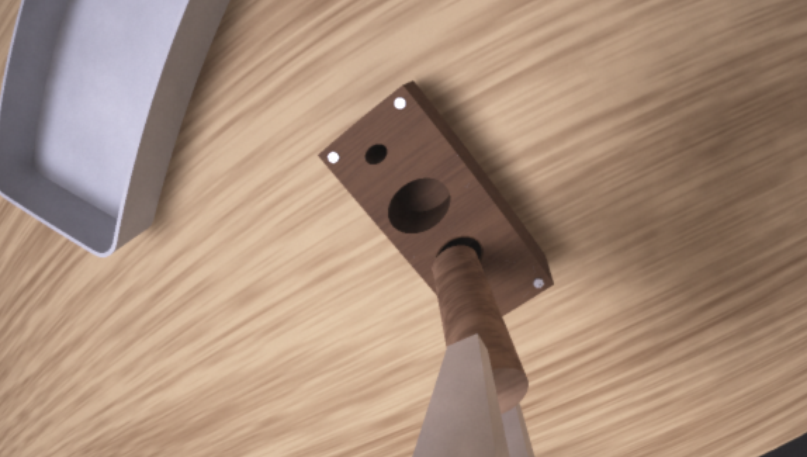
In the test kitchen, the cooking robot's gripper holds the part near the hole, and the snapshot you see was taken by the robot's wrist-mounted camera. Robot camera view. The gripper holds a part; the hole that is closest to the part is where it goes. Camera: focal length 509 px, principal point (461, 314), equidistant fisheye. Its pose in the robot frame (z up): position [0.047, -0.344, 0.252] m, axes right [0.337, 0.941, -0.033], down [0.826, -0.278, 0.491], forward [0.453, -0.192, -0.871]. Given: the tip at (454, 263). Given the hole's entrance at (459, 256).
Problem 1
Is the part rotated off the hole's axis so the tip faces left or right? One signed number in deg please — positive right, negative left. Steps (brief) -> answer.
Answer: Tip at (454, 263)
50 mm back along its center line: (469, 313)
If it were straight, that would be at (449, 317)
The difference has a component of 19.6 px right
At about 2.7 px/mm, that's 19.6 / 2.7 = 7.3 mm
Its rear end leans asin(7.3 / 50) = 8° that way, so its tip points left
=> -8
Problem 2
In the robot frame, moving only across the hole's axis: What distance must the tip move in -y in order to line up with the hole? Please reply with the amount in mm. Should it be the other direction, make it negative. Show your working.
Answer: Move right ≈ 1.7 mm, along [0.43, 0.91, 0.00]
Move away from the camera ≈ -3.0 mm, along [0.91, -0.43, 0.00]
y: 1.7 × 0.91 + -3.0 × -0.43 = 2.8 mm
=> -2.8
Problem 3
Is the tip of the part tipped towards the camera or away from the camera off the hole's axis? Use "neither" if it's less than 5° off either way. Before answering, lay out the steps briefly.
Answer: If it were straight, the part would be seen about 24° from end-on
It's seen about 22° from end-on
Its rear end leans 24 - 22 = 2° towards the camera, so its tip points away from the camera
=> neither
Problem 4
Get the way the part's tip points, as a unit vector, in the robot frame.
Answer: [-0.02, -0.15, -0.99]
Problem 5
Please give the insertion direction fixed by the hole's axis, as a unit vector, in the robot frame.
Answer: [0.00, 0.00, -1.00]
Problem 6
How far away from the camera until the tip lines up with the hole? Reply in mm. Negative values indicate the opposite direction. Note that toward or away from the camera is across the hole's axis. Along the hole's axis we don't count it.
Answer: -3.0
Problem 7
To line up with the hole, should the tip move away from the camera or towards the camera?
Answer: towards
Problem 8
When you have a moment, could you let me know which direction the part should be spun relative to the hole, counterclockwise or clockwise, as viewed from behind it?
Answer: Counterclockwise
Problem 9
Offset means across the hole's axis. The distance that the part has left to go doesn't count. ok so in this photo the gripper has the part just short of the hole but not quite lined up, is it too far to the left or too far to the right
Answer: too far to the left
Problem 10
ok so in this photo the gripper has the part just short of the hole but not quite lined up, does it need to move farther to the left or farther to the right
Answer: farther to the right
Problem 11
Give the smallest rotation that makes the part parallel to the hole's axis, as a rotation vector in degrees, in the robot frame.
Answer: [9, -1, 0]
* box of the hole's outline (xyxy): [437, 237, 481, 274]
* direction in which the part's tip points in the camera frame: [-0.12, -0.45, 0.88]
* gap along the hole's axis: 1.8 mm
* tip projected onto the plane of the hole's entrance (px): (455, 262)
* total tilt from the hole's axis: 9°
